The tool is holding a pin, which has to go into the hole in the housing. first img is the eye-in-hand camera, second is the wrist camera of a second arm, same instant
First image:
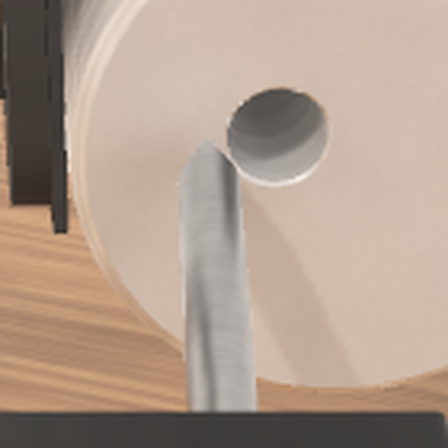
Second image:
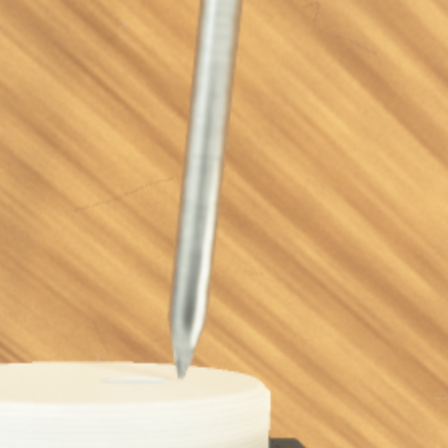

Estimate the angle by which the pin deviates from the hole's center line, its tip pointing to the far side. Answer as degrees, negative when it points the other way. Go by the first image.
1
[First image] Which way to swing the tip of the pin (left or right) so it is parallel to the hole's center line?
Left
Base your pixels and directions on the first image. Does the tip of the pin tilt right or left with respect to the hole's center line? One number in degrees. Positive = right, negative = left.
4
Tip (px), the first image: [206, 143]
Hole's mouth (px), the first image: [278, 137]
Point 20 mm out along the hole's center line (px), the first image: [320, 275]
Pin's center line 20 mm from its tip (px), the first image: [215, 281]
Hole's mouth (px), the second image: [133, 380]
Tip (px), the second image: [180, 378]
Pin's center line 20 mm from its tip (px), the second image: [202, 175]
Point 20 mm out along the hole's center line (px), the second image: [136, 176]
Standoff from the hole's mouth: 0.2 mm
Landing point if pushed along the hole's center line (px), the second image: [180, 380]
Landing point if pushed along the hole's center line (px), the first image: [206, 142]
